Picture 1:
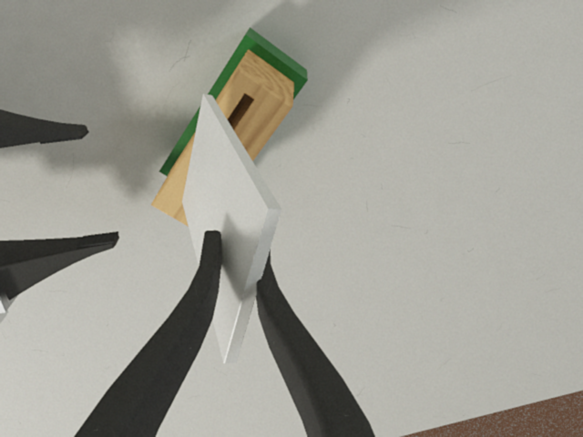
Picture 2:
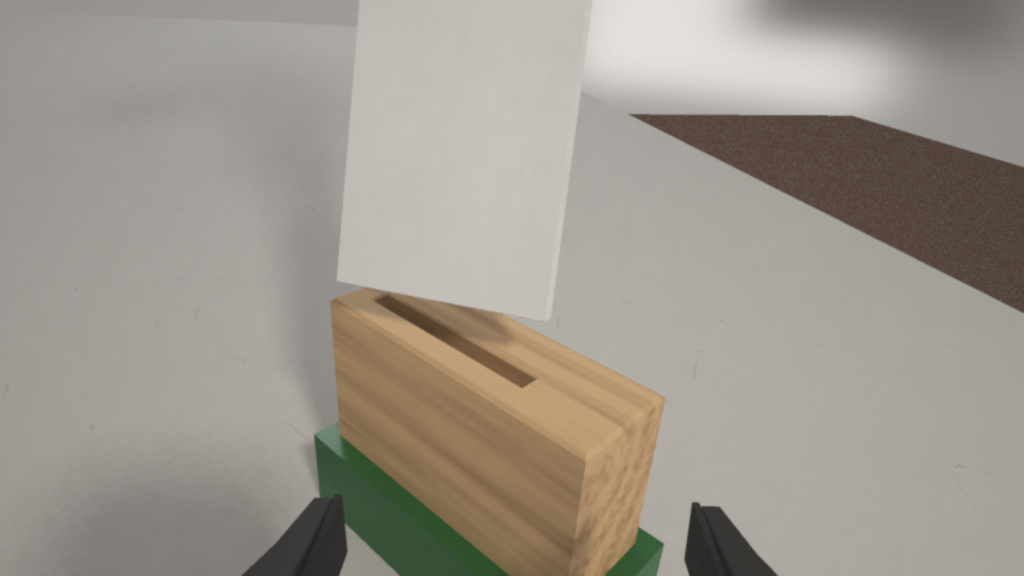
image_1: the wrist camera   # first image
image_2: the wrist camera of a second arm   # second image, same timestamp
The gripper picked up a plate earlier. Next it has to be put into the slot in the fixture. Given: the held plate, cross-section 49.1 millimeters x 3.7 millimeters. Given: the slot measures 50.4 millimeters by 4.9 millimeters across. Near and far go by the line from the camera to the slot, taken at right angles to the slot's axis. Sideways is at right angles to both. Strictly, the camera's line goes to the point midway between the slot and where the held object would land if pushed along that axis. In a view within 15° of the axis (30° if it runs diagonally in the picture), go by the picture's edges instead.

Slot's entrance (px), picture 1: (219, 141)
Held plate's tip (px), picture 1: (196, 150)
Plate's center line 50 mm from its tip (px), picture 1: (217, 205)
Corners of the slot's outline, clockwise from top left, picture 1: (244, 93), (254, 99), (195, 185), (186, 180)
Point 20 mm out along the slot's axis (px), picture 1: (211, 158)
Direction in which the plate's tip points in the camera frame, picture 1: [-0.31, -0.49, 0.82]
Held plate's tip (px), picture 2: (438, 299)
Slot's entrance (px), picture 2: (447, 334)
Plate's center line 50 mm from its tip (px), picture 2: (464, 55)
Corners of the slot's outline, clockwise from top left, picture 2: (372, 299), (388, 293), (537, 377), (521, 386)
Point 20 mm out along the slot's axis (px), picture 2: (449, 255)
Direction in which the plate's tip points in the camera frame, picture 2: [-0.12, 0.98, 0.15]
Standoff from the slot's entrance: 0.0130 m
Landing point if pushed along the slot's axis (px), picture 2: (437, 351)
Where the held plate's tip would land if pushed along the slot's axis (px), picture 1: (201, 140)
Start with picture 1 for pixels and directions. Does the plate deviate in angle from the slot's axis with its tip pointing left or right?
Left
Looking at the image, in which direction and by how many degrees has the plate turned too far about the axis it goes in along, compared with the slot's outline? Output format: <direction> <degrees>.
counterclockwise 19.4
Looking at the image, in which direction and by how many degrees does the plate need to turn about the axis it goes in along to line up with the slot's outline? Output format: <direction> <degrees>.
clockwise 19.4
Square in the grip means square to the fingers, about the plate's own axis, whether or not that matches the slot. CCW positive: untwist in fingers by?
+16.3°
